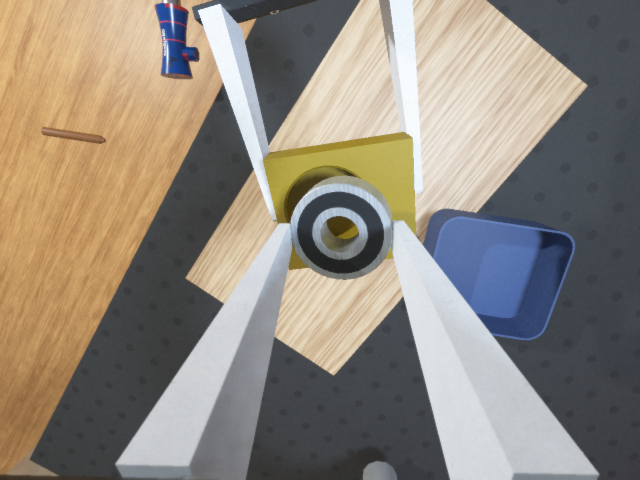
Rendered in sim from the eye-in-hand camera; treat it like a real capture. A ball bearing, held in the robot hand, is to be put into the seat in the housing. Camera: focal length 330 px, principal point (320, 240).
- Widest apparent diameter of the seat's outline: 85 px
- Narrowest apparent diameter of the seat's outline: 79 px
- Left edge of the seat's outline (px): (286, 209)
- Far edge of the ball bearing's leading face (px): (342, 264)
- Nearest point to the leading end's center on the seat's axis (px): (327, 223)
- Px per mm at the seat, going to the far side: 1.9
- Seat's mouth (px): (328, 210)
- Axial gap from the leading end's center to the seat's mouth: 16.3 mm
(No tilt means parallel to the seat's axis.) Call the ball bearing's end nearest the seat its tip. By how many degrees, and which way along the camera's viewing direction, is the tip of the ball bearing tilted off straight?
5° away from the camera
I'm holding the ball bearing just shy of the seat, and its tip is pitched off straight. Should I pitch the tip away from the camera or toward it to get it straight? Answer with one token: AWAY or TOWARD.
TOWARD
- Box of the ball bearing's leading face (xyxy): [298, 175, 391, 264]
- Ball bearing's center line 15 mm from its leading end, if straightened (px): (344, 237)
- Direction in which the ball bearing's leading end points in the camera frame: [0.19, -0.38, 0.91]
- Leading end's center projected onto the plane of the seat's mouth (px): (343, 208)
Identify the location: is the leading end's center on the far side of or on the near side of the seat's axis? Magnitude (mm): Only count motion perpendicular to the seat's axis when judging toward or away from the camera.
Near side, 0.8 mm
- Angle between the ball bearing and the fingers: 10 degrees
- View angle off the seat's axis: 22 degrees
